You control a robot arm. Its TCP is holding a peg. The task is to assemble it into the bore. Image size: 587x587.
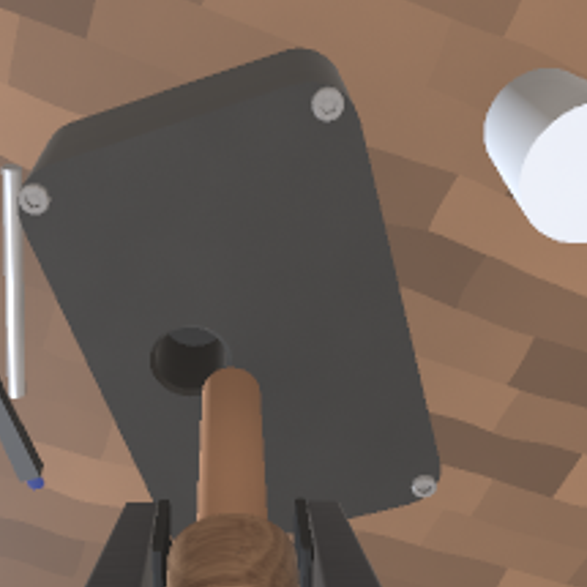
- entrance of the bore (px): (191, 361)
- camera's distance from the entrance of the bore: 21.0 cm
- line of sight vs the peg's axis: 31.8°
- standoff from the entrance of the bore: 0.2 mm
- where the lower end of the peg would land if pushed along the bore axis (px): (231, 392)
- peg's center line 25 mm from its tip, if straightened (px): (231, 452)
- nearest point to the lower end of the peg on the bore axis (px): (191, 362)

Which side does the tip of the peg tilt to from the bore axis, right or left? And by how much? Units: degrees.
0.0°

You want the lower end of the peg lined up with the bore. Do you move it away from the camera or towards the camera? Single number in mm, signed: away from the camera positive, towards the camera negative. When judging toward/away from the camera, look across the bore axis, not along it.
-8.2

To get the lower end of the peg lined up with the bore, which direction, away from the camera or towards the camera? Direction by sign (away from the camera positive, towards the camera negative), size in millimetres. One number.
-8.2

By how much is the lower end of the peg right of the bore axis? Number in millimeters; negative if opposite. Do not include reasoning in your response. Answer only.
9.9
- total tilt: 0.1°
